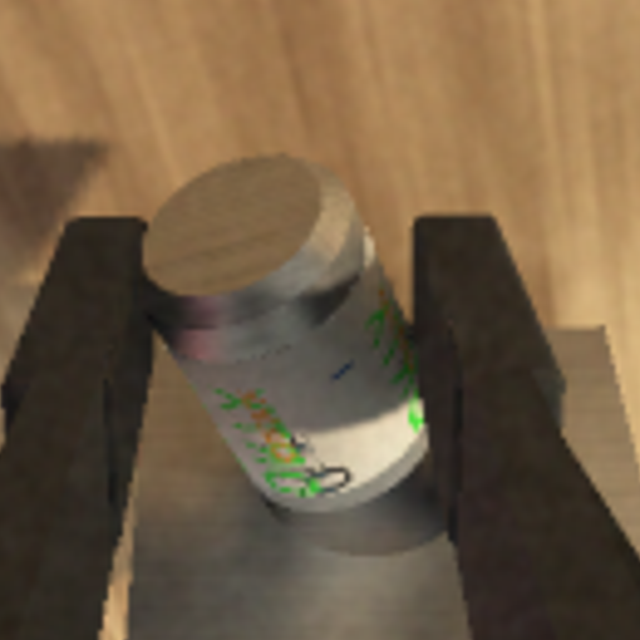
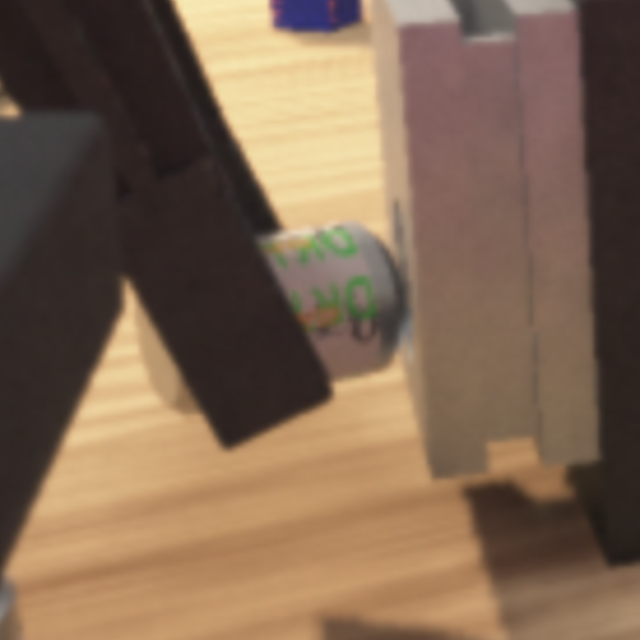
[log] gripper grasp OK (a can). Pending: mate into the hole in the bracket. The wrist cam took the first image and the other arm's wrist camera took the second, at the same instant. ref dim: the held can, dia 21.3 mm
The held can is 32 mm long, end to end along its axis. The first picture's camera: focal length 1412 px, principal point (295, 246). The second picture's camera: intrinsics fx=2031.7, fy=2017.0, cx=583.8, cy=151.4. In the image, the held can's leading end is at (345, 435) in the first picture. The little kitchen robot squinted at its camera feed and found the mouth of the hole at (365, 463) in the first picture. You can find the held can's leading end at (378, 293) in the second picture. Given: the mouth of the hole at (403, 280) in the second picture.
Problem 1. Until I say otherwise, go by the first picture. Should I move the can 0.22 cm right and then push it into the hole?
No. Swing the can's tail end 20° right and 3° farther from the camera, pivoting on its leading end. Then make that move, and guide it straight in.

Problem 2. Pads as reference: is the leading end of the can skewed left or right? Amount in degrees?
Right, 20°

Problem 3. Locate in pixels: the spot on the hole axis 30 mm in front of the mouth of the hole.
(376, 252)

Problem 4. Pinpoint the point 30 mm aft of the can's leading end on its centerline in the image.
(238, 236)

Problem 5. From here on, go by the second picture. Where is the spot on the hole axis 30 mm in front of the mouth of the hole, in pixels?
(184, 302)

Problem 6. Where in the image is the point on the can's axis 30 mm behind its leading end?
(169, 338)

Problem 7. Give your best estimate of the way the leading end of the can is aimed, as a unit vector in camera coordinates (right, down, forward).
[0.86, -0.16, 0.48]

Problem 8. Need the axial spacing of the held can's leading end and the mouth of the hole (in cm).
0.37 cm

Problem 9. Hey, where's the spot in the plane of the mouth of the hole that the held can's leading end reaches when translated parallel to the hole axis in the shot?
(405, 290)

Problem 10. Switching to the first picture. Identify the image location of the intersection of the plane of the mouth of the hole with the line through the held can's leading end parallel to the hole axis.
(344, 458)

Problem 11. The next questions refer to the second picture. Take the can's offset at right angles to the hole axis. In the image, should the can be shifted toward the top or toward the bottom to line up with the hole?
Toward the top

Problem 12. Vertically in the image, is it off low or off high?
Low
